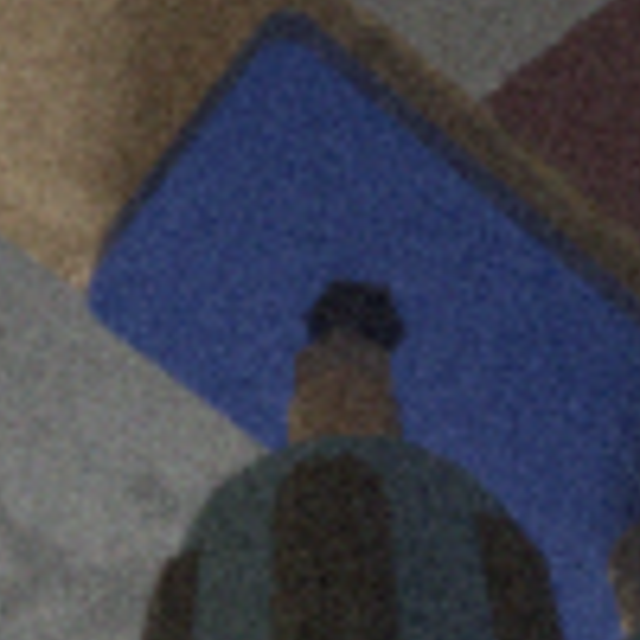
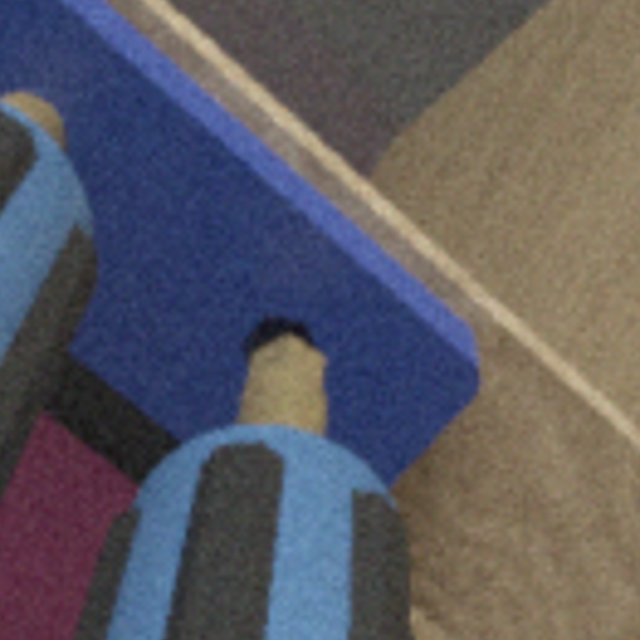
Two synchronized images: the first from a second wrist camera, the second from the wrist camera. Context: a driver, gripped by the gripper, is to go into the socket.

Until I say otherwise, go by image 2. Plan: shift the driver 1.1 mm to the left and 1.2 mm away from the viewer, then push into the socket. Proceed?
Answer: No. Roll the driver 21° anticlockwise, as seen from its rear end. Then make that move, and slide it straight in.
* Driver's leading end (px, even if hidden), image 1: (342, 377)
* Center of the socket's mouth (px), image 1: (355, 327)
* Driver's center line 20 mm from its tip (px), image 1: (347, 465)
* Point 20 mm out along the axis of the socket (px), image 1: (360, 406)
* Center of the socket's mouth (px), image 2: (280, 353)
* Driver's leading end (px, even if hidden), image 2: (288, 373)
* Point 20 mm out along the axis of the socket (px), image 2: (271, 418)
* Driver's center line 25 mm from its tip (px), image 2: (277, 463)
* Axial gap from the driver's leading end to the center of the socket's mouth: 9.7 mm
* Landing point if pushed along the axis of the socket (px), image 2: (291, 343)
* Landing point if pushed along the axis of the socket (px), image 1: (340, 340)
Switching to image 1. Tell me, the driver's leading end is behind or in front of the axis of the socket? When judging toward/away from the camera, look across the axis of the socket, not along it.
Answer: Behind
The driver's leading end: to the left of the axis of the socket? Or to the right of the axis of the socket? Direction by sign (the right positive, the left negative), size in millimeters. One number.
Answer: -1.3
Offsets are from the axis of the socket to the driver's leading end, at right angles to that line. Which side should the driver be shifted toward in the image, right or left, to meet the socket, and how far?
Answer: Right, 1.3 mm
